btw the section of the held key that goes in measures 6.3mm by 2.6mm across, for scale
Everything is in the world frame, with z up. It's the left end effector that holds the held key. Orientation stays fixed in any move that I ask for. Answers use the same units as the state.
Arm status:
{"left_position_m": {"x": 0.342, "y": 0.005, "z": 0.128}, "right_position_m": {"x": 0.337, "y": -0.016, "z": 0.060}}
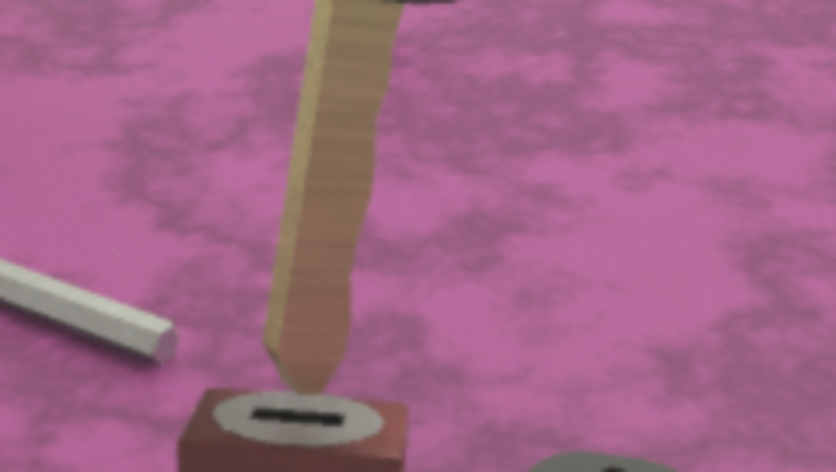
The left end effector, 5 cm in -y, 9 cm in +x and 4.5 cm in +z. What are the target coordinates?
{"x": 0.432, "y": -0.045, "z": 0.173}
